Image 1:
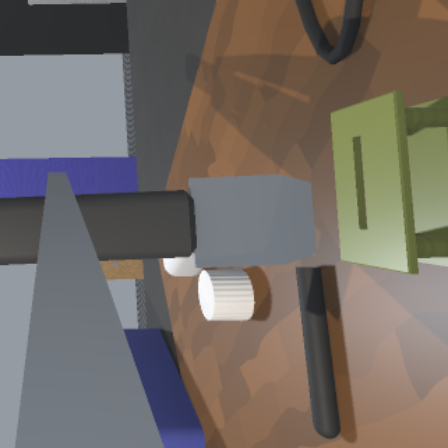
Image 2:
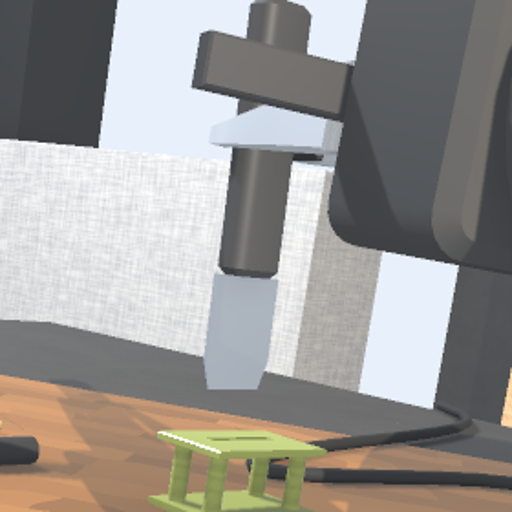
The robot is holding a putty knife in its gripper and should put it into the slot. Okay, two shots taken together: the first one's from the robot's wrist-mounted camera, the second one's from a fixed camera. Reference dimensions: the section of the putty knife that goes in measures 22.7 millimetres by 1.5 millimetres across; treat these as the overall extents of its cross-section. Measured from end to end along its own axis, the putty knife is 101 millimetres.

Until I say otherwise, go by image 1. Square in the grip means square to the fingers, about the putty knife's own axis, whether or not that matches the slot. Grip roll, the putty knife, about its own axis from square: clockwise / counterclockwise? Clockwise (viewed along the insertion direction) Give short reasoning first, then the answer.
Across its leading end, its midline runs from x=309, y=182 to x=316, y=252
Square in the fingers, that would run from x=318, y=185 to x=308, y=248
So it's rolled about 23° counterclockwise
Final answer: counterclockwise
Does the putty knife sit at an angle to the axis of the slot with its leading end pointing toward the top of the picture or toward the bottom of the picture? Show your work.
Leading end at x=312, y=217
50 mm back along its center line: x=116, y=225
If it were straight, that would be at x=117, y=220
The difference has a component of 5.3 px toward the bottom of the picture
At about 3.94 px/mm, that's 5.3 / 3.94 = 1.3 mm
Its tail end leans asin(1.3 / 50) = 1° that way, so its leading end points toward the top of the picture
Final answer: up
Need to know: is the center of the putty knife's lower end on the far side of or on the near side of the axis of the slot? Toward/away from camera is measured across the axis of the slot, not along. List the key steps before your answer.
Image 1: leading end at x=312, y=217, slot at x=359, y=182
Image 2: leading end at x=232, y=389, slot at x=240, y=438
Let g be the gap along the axis, d the offset away from image 1's camera, and s the offset downward in image 1
s ≈ 8.8 mm
In image 1 it looks 10.3 mm out along the axis: 0.83 g + 0.56 d - 0.02 s = 10.3
In image 2 it looks -4.2 mm across the axis (right is positive): -0.72 d - 0.7 s = -4.2
Solving: g = 14.5 mm, d = -2.7 mm
Final answer: near side
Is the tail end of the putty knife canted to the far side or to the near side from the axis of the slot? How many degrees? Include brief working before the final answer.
If it were straight, the putty knife would be seen about 60° from end-on
It's seen about 61° from end-on
Its tail end leans 61 - 60 = 1° to the far side, so its leading end points to the near side
Final answer: 1° to the far side
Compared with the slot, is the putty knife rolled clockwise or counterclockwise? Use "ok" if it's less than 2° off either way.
ok
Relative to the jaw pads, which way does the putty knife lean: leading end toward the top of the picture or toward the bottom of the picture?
up
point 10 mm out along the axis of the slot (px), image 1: x=321, y=183
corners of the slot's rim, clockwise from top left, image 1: x=352, y=137, x=360, y=135, x=367, y=229, x=359, y=229
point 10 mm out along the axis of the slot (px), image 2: x=246, y=403
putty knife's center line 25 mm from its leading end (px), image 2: x=244, y=298
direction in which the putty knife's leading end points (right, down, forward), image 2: [-0.12, 0.98, 0.16]
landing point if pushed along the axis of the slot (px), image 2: x=224, y=441
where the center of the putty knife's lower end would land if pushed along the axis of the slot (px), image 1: x=369, y=216
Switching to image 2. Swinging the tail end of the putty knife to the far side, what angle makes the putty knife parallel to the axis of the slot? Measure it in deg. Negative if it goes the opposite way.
1
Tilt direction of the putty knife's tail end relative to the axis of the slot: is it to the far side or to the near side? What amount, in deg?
1° to the near side
